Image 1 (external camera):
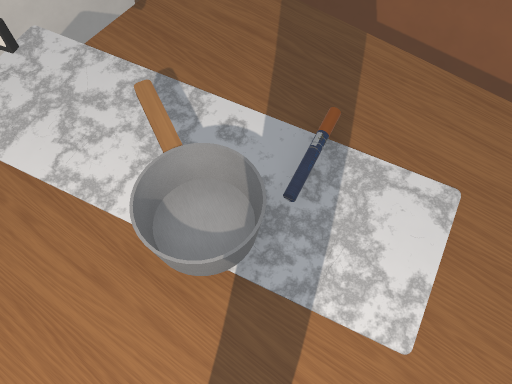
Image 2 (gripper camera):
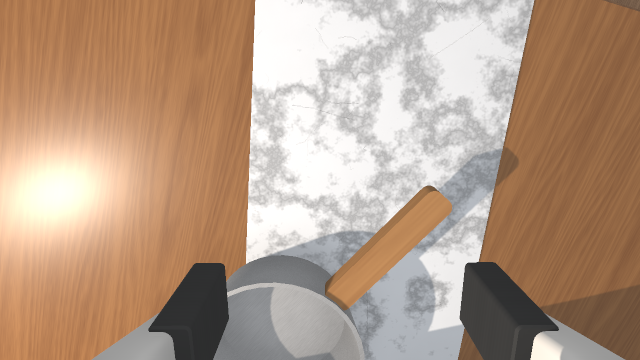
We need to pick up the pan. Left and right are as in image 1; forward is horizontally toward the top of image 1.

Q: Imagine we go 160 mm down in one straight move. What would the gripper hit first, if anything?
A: Nothing
